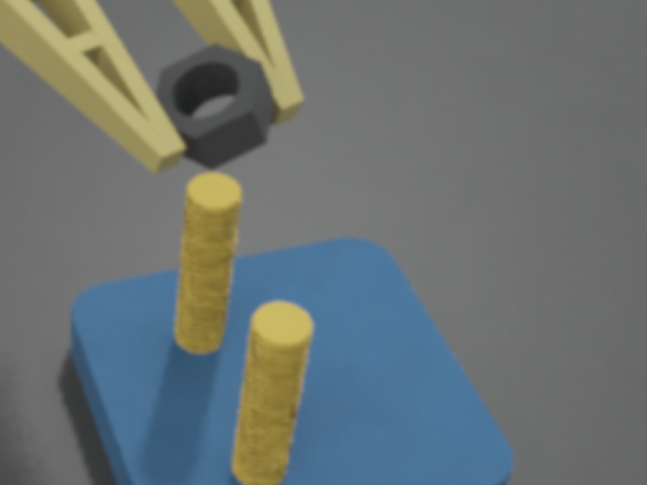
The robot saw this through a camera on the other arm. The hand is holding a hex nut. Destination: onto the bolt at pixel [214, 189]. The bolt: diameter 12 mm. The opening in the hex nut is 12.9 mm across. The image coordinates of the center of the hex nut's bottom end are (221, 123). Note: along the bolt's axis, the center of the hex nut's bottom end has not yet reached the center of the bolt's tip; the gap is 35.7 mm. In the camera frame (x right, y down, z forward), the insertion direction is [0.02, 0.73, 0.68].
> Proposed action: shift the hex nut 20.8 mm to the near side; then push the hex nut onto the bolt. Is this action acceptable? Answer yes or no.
No. That move goes the wrong way. Tilt the hex nut's top 20 degrees right and 13 degrees to the far side, pivoting on its lower end. Move the hex nut 20.8 mm to the far side. Then slide it straight on.
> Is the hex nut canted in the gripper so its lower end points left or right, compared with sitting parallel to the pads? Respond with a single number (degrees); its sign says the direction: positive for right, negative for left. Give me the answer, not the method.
23
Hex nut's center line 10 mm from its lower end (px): (205, 90)
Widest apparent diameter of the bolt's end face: 54 px
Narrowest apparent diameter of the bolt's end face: 36 px
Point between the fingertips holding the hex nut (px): (230, 136)
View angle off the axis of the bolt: 48 degrees
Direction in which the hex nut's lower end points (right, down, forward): [0.39, 0.57, 0.72]
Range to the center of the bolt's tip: 30.5 cm
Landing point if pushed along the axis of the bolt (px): (207, 257)
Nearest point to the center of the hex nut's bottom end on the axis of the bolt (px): (228, 56)
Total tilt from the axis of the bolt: 24 degrees
